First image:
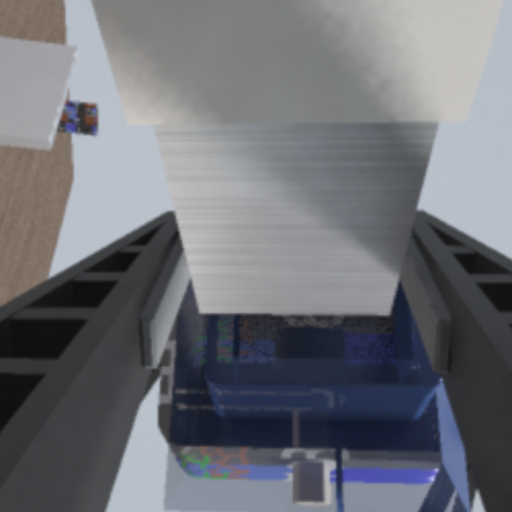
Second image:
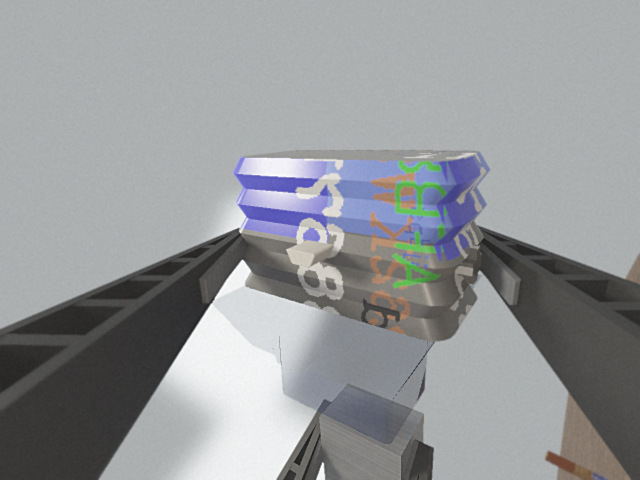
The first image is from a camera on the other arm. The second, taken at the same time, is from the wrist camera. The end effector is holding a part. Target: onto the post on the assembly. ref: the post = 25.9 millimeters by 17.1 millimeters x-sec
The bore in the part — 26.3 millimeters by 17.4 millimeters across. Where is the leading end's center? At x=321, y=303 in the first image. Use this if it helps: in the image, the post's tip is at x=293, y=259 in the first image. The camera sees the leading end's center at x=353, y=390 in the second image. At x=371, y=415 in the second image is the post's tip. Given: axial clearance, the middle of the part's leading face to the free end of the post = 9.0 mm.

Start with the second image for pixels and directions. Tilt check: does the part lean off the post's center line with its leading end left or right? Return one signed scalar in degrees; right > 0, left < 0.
-2
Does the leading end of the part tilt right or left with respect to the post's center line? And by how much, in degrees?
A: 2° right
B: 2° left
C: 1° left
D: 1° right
B
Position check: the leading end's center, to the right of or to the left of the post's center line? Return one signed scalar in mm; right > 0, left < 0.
-4.9
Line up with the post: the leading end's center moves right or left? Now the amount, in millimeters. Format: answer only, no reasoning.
4.9 mm right
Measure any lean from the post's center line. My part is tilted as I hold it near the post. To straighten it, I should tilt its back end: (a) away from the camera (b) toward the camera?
b
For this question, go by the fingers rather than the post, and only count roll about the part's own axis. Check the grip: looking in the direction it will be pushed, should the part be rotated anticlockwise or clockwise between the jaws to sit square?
It should be rotated anticlockwise between the jaws.
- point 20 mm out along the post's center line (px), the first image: x=293, y=318
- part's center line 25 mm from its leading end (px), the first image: x=314, y=358
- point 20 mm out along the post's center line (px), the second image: x=369, y=358
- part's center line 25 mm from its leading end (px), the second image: x=352, y=313
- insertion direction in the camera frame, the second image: [0.08, 0.94, 0.32]
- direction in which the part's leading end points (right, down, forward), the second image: [0.04, 0.95, 0.30]
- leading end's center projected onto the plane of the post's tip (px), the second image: x=354, y=415
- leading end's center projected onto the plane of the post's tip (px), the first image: x=323, y=275
